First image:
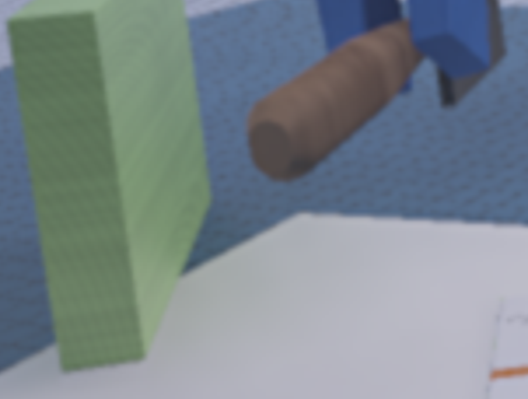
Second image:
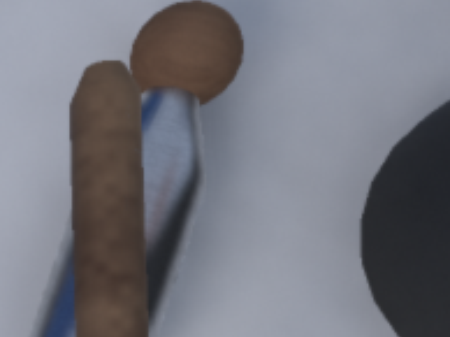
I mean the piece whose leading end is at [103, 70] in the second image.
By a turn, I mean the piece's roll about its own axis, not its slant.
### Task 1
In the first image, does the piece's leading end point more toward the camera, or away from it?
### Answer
toward
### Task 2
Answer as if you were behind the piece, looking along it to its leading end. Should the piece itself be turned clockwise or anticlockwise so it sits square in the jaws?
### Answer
clockwise
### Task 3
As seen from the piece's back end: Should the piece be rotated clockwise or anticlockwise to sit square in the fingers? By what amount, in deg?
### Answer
clockwise, 10.2°
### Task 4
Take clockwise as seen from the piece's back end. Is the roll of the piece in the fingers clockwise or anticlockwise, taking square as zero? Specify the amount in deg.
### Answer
anticlockwise, 10.2°
